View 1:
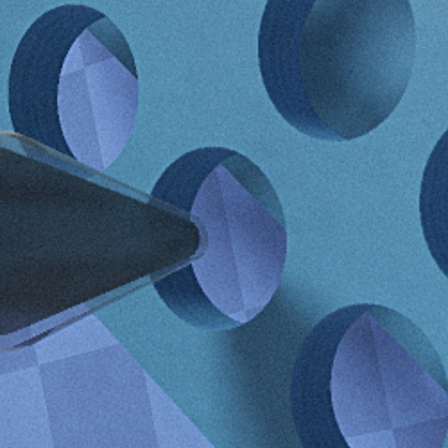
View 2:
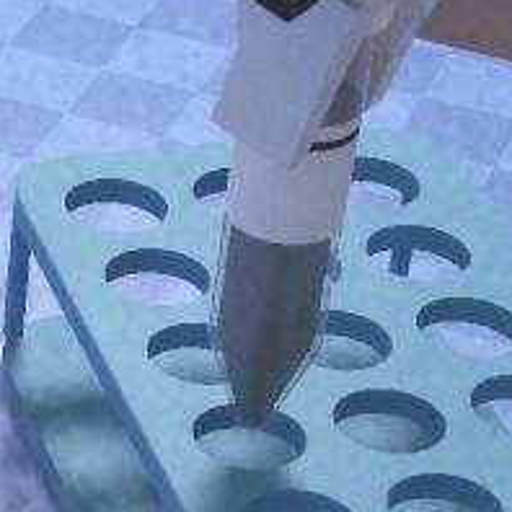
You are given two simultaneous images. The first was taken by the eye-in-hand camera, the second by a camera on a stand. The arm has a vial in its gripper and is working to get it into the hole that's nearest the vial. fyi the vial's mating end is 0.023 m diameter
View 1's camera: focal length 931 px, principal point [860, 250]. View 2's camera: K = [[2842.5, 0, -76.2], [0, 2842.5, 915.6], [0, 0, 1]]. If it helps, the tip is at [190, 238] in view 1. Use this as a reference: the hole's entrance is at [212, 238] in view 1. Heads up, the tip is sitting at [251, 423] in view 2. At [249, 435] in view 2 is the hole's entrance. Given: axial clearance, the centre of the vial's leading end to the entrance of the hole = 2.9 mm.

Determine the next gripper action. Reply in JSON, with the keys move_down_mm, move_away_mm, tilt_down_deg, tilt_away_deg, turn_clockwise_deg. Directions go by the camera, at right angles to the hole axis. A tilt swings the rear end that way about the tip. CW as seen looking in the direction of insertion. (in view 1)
{"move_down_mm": 0.1, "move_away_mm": -0.1, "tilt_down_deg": 0, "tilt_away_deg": 0, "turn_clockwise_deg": 0}
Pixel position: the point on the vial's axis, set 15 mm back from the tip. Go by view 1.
[59, 240]
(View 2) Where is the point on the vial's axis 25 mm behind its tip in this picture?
[267, 318]
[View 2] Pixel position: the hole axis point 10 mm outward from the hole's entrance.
[255, 394]
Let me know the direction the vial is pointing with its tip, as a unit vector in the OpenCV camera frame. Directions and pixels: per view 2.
[-0.05, 0.72, 0.70]
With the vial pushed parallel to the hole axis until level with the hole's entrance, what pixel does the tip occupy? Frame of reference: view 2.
[249, 435]
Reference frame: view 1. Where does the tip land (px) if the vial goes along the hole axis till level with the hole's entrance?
[212, 238]
